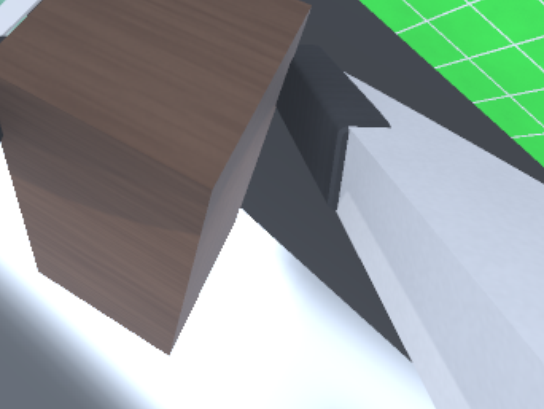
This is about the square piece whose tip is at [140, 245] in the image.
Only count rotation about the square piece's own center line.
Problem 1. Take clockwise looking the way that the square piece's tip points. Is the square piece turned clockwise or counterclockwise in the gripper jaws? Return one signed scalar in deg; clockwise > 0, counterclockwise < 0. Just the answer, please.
+29
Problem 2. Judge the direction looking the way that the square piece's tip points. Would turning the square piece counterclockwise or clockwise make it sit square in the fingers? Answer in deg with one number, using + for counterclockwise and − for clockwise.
+29
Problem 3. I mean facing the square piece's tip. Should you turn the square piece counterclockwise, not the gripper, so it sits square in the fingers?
No
